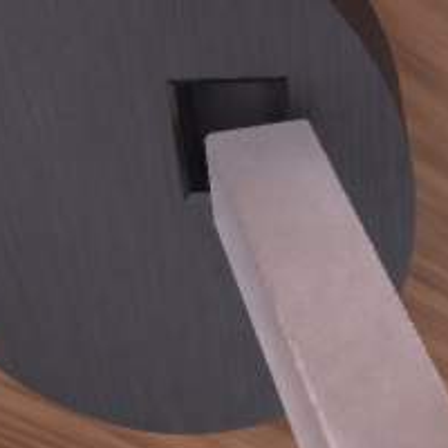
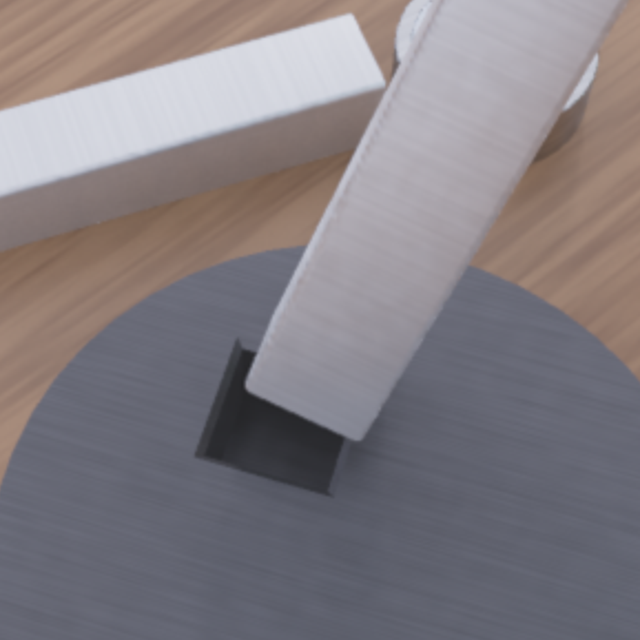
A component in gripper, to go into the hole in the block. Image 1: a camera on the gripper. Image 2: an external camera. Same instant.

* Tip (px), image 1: [260, 175]
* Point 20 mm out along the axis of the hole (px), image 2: [286, 354]
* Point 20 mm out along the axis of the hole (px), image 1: [223, 184]
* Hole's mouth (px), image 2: [284, 414]
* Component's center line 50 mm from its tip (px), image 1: [341, 358]
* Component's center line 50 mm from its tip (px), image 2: [445, 143]
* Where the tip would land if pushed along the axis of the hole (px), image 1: [262, 161]
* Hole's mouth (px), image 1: [233, 142]
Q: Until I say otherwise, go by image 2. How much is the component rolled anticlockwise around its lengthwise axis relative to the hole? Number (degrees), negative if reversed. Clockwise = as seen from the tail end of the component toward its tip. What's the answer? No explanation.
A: -2
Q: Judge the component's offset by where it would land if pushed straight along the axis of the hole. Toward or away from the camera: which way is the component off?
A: Away from the camera
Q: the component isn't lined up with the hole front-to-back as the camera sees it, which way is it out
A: back, away from the camera
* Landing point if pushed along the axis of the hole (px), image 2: [316, 392]
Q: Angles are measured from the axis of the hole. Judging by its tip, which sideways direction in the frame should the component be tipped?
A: Right
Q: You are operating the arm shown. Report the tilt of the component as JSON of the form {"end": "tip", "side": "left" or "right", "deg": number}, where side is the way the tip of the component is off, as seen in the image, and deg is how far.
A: {"end": "tip", "side": "left", "deg": 18}
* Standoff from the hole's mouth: 7 mm
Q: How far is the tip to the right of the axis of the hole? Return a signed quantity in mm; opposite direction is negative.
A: 5
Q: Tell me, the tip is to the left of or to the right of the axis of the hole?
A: Right
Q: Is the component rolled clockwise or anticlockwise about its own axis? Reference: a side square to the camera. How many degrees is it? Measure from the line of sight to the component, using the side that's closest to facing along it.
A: Anticlockwise, 6°
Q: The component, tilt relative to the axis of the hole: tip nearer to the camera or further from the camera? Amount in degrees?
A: Nearer, 15°
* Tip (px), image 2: [318, 373]
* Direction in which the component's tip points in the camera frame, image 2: [-0.29, 0.65, 0.70]
